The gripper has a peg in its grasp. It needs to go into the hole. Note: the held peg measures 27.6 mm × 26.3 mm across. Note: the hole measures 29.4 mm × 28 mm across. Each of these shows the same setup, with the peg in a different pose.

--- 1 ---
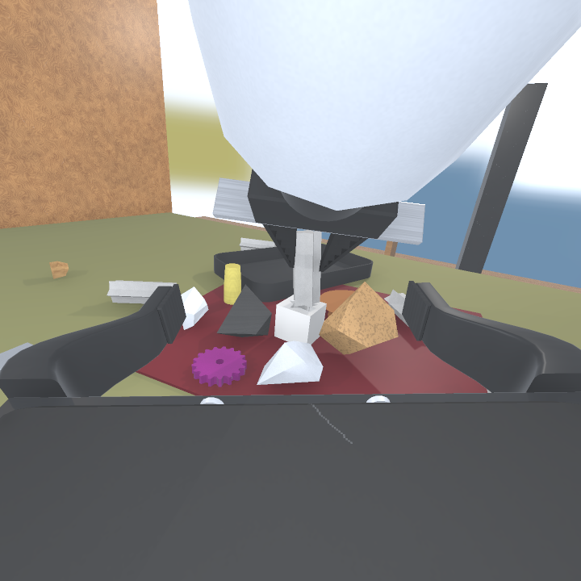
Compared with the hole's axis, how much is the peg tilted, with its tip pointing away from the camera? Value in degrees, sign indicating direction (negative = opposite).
-3

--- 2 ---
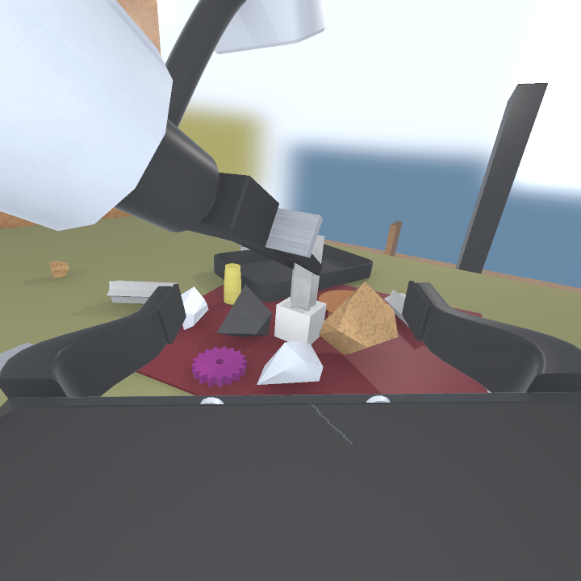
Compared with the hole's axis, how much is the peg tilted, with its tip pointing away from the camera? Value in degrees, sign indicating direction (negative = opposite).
0

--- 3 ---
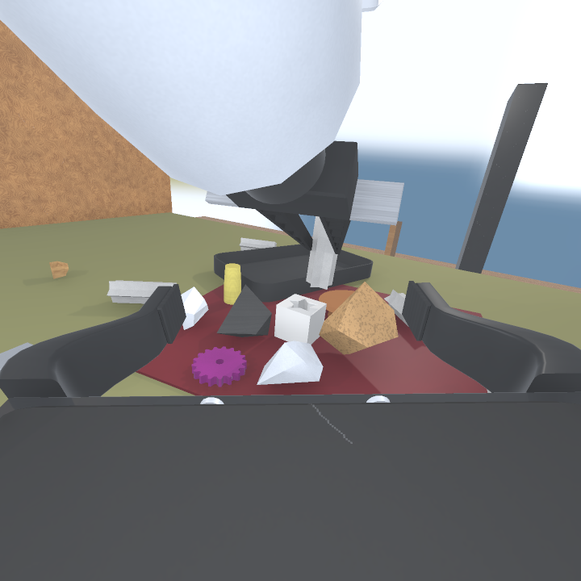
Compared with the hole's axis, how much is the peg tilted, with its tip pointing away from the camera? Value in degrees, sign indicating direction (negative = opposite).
-1

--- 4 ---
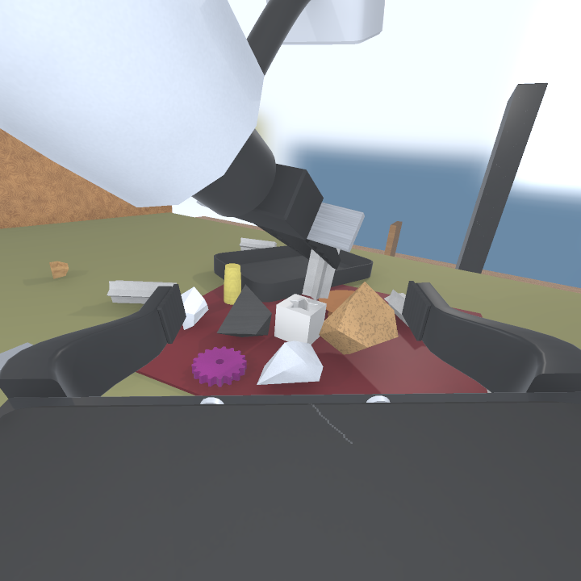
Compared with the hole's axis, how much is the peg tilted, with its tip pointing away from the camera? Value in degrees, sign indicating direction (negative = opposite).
1

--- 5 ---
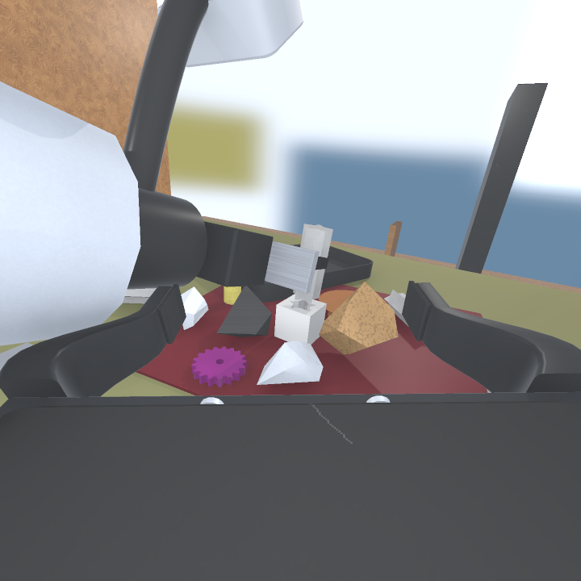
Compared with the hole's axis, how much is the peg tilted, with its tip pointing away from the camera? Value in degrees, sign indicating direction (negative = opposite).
1

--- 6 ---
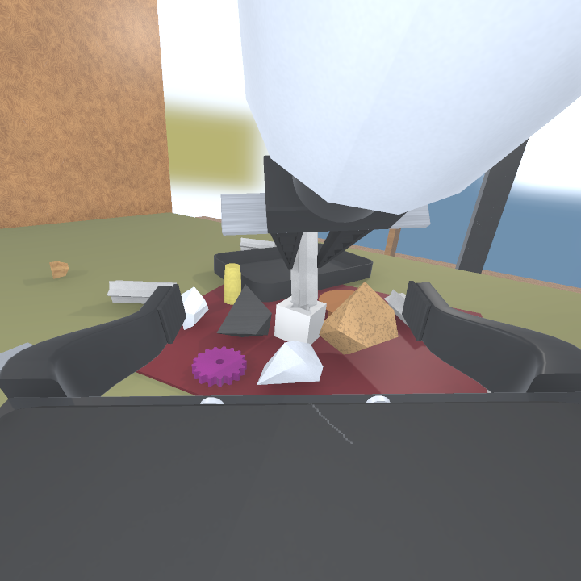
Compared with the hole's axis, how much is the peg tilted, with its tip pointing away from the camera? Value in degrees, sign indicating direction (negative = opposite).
-3

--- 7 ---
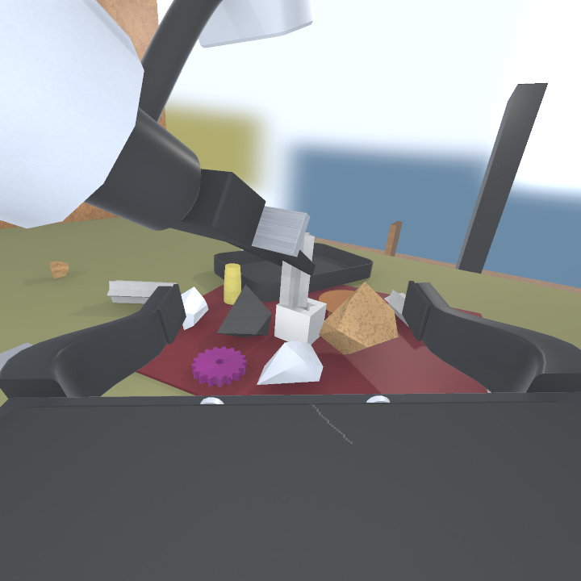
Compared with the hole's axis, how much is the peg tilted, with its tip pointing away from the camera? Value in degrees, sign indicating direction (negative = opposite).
0

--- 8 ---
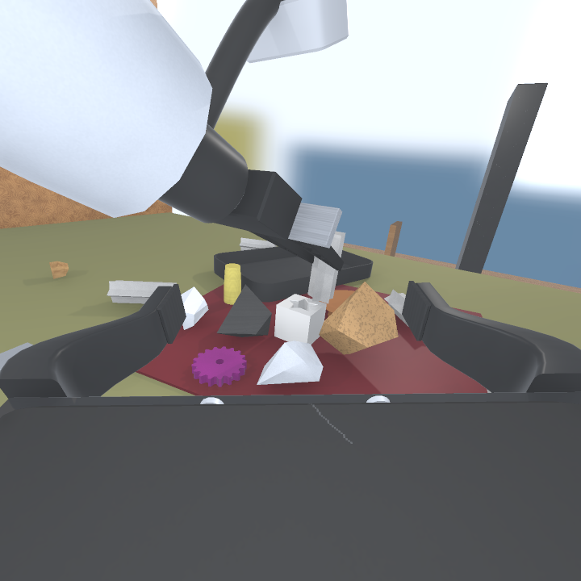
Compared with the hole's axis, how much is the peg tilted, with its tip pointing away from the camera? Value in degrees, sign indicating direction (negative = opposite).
1
